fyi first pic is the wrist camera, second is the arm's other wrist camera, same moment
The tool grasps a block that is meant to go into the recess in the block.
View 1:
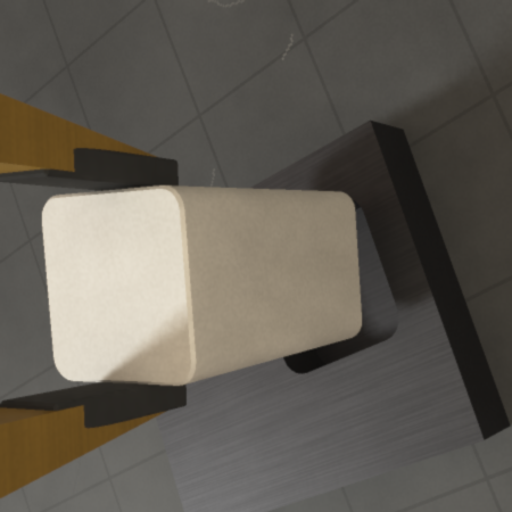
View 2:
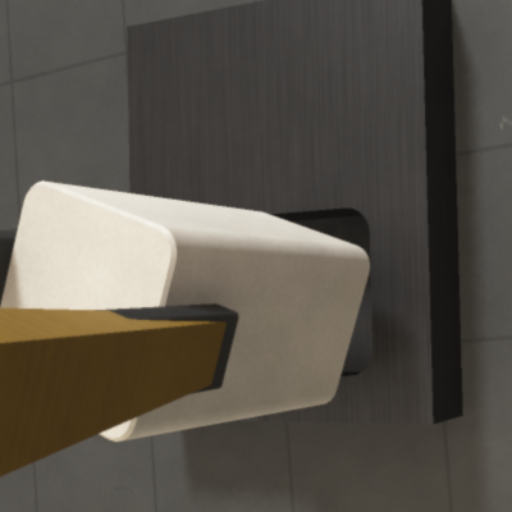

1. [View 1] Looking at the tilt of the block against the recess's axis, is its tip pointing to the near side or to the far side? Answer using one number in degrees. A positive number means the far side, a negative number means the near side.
+1

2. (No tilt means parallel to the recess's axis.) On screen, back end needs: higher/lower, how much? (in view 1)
Higher, 3°

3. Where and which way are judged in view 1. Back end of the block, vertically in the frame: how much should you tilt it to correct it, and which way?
3°, up

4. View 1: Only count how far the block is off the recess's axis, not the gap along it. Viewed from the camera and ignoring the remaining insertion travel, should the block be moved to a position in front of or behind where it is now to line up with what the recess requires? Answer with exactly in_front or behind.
behind

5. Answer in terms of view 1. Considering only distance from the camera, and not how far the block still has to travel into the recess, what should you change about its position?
Move it farther from the camera

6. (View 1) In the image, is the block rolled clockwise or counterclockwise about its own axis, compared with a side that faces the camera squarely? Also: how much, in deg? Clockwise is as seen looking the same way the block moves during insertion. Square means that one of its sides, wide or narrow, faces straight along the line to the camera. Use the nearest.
4° clockwise

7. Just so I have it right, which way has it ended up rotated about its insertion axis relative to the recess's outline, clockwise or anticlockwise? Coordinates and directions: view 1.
Clockwise

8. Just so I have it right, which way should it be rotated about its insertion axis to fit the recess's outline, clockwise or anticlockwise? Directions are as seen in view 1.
Anticlockwise

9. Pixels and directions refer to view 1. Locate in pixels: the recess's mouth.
(322, 287)

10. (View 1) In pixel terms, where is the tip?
(298, 266)

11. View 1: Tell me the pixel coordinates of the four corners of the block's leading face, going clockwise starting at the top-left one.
(238, 201), (353, 193), (362, 335), (248, 334)

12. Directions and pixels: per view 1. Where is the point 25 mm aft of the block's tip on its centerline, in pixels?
(227, 274)

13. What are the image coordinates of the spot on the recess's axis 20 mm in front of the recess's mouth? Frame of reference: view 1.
(270, 291)

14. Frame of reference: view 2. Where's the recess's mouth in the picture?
(298, 293)

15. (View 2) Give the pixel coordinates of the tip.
(289, 306)

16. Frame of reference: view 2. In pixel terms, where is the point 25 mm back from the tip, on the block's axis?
(206, 306)

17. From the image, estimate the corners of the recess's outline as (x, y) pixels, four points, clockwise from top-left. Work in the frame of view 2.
(229, 217), (369, 205), (373, 375), (233, 376)

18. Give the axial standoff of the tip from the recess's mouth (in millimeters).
11

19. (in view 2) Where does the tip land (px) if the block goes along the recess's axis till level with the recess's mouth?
(317, 306)

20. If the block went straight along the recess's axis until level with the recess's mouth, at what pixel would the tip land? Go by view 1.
(325, 265)
